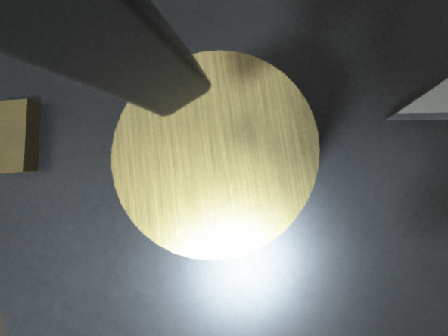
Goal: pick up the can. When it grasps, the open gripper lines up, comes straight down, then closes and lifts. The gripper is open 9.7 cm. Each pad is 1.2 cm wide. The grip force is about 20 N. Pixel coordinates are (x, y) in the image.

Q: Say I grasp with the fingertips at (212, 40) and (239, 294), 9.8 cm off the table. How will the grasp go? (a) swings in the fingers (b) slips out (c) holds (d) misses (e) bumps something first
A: c
